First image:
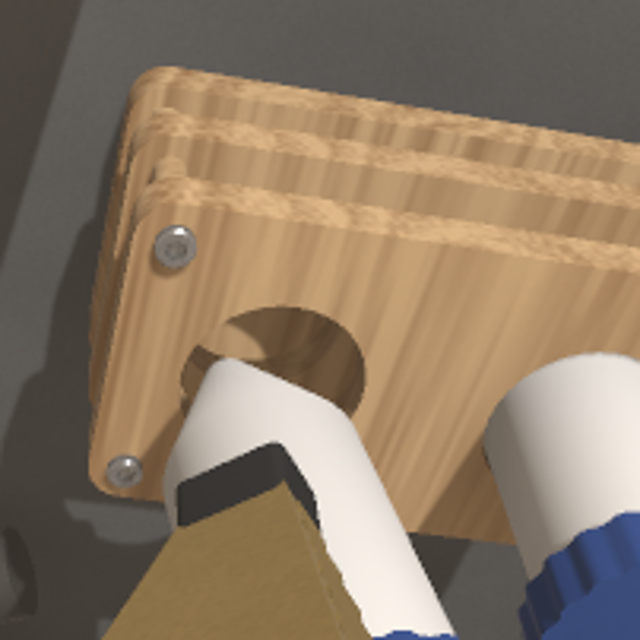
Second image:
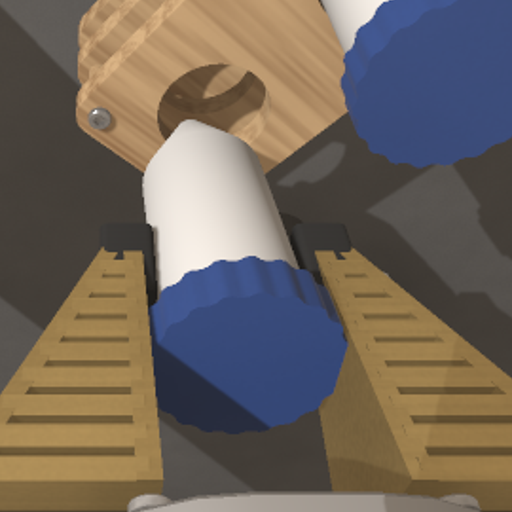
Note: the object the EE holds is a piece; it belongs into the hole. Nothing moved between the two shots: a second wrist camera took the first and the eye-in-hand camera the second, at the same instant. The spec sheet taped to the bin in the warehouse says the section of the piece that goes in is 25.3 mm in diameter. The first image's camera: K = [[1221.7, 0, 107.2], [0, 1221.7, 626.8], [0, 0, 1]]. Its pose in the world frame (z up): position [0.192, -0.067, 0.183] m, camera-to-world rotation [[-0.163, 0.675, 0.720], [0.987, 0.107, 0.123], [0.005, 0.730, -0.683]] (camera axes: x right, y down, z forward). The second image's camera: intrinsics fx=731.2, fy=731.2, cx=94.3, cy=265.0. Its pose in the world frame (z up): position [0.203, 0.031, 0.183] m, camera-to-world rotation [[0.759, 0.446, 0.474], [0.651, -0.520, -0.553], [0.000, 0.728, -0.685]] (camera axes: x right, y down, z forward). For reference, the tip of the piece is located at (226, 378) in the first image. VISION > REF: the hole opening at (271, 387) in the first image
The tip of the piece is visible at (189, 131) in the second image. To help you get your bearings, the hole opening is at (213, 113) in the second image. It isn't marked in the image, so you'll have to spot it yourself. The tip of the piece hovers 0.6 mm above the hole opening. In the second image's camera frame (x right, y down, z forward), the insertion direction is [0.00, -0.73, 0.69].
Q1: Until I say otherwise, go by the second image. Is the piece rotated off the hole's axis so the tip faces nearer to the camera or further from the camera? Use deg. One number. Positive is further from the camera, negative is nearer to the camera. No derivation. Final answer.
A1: 7.4
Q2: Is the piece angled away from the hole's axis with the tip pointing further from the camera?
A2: Yes
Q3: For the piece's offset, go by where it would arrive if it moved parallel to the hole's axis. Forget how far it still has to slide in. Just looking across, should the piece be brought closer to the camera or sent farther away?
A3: closer
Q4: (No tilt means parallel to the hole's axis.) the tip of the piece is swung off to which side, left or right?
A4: left
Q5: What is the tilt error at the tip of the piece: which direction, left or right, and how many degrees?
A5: Left, 2.7°
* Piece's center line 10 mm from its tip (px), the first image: (241, 418)
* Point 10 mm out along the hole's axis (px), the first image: (279, 431)
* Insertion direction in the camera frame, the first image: [-0.01, -0.73, 0.68]
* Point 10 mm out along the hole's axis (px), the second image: (218, 140)
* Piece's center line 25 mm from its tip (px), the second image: (203, 189)
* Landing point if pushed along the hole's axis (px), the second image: (189, 129)
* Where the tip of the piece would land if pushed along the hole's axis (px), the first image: (226, 376)
